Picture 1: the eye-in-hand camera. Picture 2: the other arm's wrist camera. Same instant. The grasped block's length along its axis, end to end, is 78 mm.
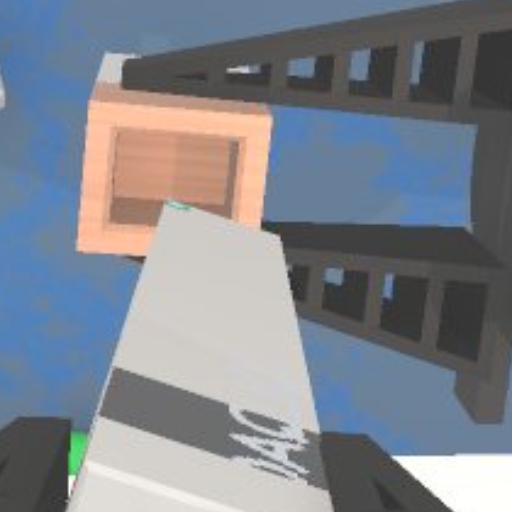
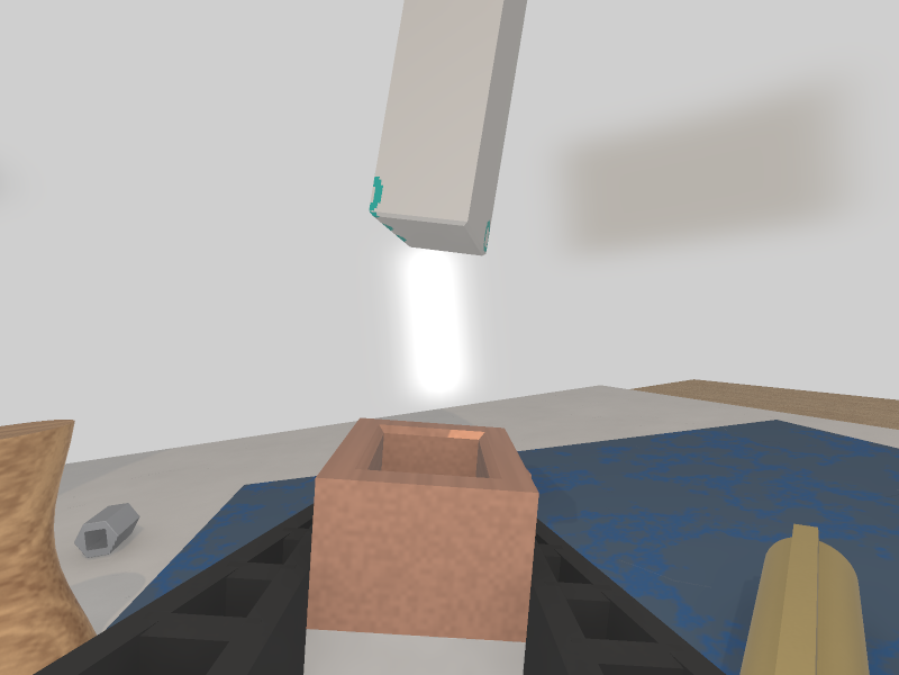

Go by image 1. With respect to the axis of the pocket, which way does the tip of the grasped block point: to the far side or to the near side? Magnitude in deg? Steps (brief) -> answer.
If it were straight, the grasped block would be seen about 20° from end-on
It's seen about 14° from end-on
Its rear end leans 20 - 14 = 6° to the near side, so its tip points to the far side
=> Far side, 6°

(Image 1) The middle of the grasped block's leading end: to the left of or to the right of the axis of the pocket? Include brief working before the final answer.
Tip at (209, 256), pocket at (174, 184)
Gap along the axis ≈ 28.0 mm
Pushed straight in, it lands at (201, 196)
Its miss has a component of 25.6 px right
Scale that way ≈ 6.34 px/mm
Offset = 25.6 / 6.34 = 4.0 mm
=> Right

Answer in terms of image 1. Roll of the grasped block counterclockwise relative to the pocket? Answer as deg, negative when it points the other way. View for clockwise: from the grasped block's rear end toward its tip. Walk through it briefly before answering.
Across its tip, its midline runs from (152, 237) to (265, 275)
Matched to the pocket, that would run from (149, 251) to (268, 262)
So it's rolled about 13° clockwise
=> -13

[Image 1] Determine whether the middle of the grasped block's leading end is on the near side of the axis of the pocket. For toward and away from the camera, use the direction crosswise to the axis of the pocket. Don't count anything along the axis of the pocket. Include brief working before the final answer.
Image 1: tip at (209, 256), pocket at (174, 184)
Image 2: tip at (433, 237), pocket at (430, 447)
Let g be the gap along the axis, d the offset away from image 1's camera, and s the offset to the right in image 1
s ≈ 4.0 mm
In image 1 it looks 9.8 mm out along the axis: 0.27 g + 0.96 d - 0.04 s = 9.8
In image 2 it looks 25.6 mm out along the axis: 0.96 g - 0.05 d - 0.28 s = 25.6
Solving: g = 28.0 mm, d = 2.5 mm
=> No
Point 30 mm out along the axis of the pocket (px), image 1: (177, 247)
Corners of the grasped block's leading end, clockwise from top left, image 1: (166, 197), (279, 235), (251, 315), (138, 278)
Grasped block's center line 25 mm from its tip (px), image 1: (204, 314)
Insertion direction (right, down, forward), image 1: [-0.08, -0.15, 0.99]
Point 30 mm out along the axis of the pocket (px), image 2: (446, 228)
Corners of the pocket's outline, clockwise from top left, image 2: (384, 426), (479, 433), (492, 475), (365, 466)
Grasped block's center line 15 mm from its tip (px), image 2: (452, 121)
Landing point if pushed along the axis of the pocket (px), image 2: (417, 456)
